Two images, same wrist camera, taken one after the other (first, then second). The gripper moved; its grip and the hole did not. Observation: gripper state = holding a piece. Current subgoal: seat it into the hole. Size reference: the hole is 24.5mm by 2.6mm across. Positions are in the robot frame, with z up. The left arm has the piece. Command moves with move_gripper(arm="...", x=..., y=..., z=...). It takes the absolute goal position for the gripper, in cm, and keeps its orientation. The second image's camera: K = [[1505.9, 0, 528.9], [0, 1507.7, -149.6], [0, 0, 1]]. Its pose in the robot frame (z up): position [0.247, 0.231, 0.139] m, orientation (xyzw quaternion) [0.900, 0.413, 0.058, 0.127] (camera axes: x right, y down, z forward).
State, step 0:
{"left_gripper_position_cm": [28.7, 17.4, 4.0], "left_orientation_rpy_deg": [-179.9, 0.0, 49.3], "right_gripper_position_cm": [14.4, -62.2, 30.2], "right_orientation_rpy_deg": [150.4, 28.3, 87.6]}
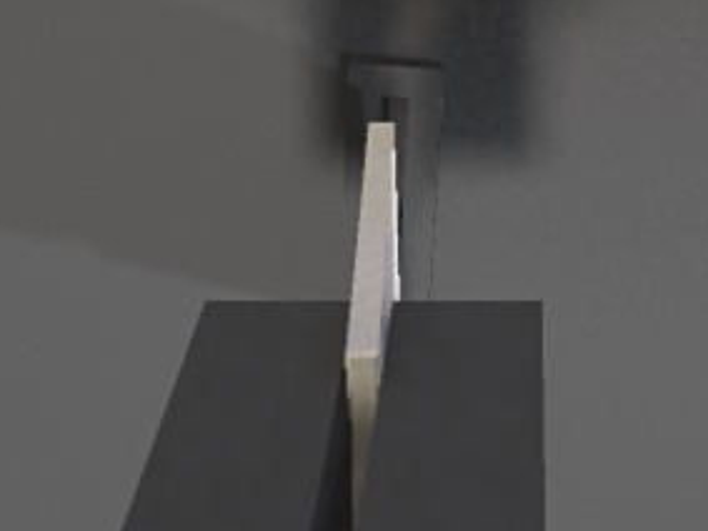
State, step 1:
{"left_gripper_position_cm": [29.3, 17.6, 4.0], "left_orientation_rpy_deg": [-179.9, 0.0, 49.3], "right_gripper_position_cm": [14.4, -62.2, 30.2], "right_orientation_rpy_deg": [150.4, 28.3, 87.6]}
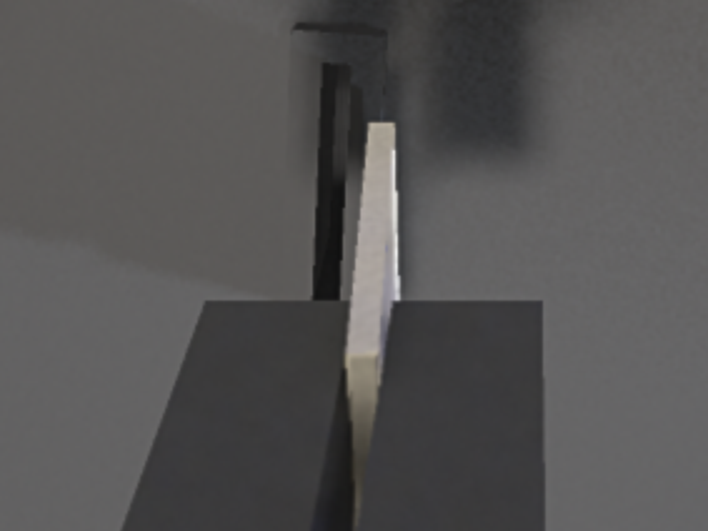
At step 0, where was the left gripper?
[28.7, 17.4, 4.0]
